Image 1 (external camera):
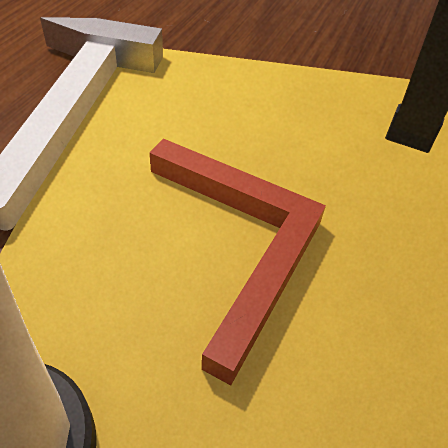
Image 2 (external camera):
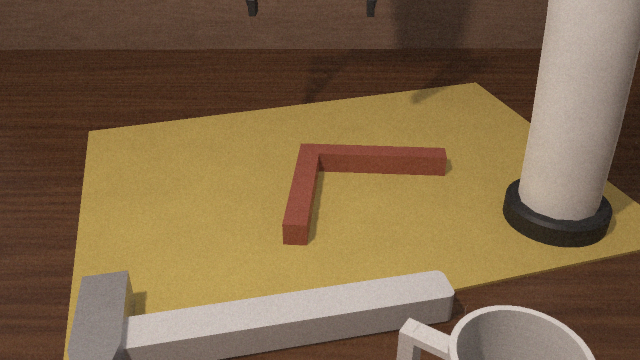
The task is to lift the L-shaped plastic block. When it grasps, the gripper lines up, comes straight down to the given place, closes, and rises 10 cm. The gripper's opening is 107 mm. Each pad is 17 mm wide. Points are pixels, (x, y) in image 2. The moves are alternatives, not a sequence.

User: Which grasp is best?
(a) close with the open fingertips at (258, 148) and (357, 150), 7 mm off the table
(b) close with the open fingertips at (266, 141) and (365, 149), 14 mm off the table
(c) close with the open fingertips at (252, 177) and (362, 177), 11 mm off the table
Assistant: (c)

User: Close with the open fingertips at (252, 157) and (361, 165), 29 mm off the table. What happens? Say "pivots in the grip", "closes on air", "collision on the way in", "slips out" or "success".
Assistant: closes on air

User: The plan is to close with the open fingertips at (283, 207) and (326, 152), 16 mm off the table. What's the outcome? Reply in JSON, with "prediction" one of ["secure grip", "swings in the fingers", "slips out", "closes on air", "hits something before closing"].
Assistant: {"prediction": "hits something before closing"}

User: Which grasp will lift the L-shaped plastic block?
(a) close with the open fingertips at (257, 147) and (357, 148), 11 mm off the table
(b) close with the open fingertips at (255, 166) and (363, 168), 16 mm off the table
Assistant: (b)
